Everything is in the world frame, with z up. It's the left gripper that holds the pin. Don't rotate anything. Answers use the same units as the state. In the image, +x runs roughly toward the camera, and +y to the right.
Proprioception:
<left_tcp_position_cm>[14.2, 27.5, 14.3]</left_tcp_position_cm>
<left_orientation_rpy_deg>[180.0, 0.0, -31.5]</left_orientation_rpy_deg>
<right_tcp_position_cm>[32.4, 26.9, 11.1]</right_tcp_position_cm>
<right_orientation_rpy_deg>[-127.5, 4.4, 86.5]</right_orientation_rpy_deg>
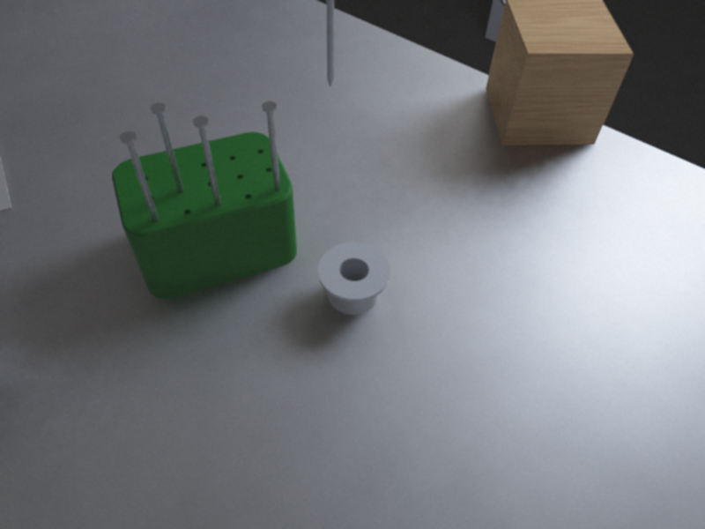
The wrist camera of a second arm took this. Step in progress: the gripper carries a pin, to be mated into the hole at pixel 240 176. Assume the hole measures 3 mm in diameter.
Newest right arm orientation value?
[-127.5, 4.4, 86.5]
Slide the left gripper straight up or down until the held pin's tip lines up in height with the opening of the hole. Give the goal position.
[14.2, 27.5, 9.9]
